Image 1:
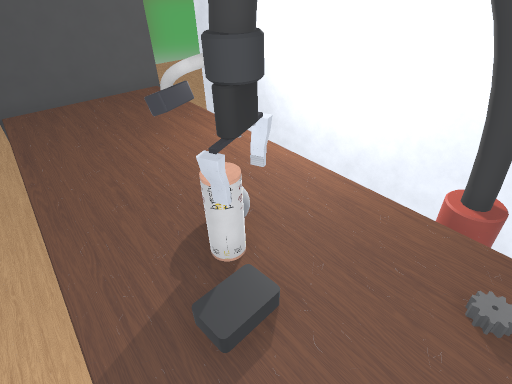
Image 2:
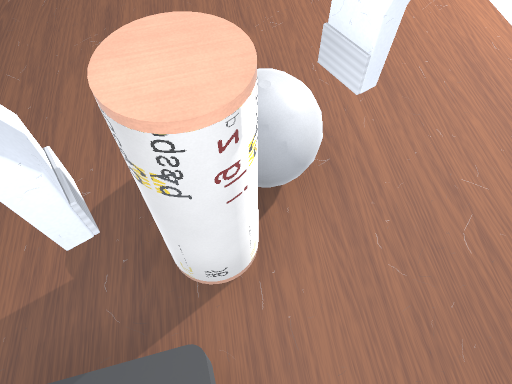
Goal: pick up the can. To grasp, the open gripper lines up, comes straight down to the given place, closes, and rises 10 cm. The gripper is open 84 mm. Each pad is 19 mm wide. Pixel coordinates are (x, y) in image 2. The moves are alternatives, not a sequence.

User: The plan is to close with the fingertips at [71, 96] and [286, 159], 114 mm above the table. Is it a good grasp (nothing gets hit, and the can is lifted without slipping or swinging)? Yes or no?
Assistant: Yes

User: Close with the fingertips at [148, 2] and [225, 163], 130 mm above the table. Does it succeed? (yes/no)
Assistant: yes

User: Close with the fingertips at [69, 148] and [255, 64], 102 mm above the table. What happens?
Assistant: It's held firmly, and lifts cleanly.
